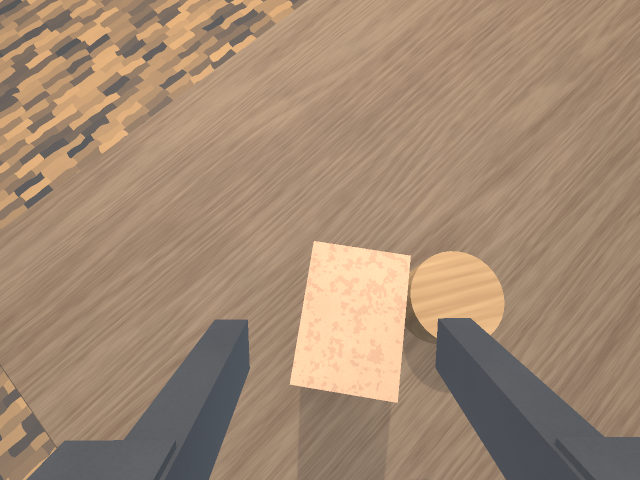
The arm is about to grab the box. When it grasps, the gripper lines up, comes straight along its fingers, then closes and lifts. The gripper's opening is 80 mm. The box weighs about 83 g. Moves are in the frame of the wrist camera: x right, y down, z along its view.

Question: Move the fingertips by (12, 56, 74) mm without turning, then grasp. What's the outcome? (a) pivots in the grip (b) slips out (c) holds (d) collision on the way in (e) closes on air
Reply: b
